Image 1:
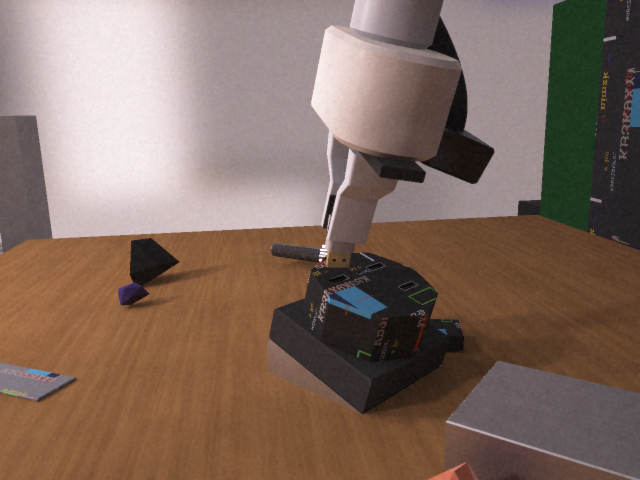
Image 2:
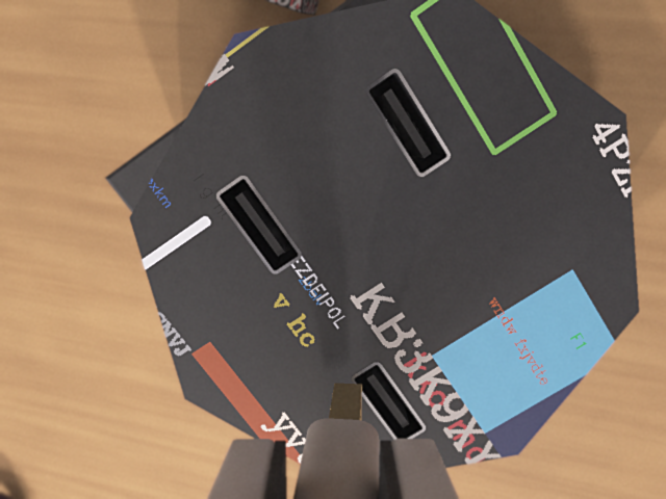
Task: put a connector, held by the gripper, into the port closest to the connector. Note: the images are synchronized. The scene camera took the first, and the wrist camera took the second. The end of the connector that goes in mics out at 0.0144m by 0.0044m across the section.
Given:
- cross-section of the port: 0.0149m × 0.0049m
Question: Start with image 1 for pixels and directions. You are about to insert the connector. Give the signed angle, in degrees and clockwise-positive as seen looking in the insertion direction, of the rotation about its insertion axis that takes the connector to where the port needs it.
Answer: -34°

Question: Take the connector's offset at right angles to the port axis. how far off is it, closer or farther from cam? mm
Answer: farther, 6.8 mm

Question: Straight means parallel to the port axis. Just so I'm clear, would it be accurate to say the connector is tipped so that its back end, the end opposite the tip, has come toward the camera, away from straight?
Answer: No

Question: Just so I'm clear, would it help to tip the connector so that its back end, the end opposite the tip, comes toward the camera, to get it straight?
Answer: Yes

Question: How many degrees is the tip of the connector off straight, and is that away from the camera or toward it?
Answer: 4°, toward the camera

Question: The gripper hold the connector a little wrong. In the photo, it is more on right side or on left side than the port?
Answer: Left side

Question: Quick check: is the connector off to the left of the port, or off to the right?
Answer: It's off to the left.

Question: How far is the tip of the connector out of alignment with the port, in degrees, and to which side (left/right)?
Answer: 5 degrees, right
